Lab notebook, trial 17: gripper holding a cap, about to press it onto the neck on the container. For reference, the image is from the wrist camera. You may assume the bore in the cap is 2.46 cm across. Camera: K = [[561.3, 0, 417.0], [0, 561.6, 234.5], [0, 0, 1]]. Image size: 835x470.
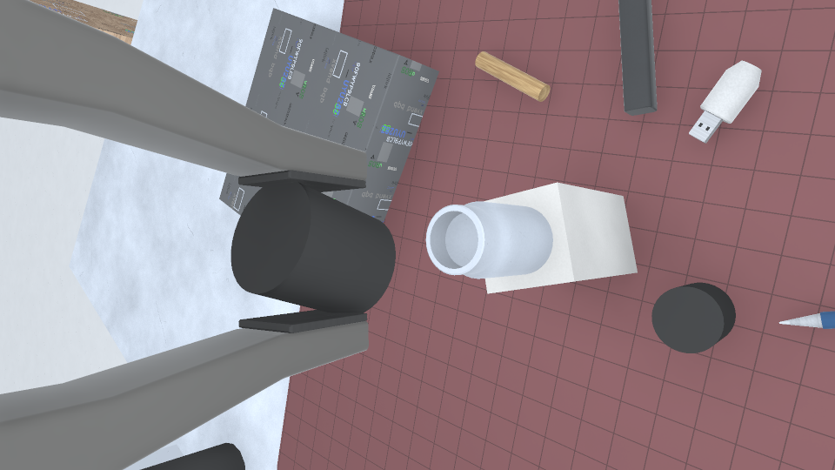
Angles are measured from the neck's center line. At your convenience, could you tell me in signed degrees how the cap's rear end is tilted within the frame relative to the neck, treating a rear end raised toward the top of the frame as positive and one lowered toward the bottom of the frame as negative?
+16°

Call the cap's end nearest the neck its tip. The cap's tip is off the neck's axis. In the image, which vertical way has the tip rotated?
Down

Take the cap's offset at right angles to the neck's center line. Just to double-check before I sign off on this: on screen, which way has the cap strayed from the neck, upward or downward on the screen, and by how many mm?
Downward, 7.3 mm

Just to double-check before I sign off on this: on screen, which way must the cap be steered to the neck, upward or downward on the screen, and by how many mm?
Upward, 7.3 mm

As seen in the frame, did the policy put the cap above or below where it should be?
Below

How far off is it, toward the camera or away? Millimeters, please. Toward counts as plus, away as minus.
-1.1 mm
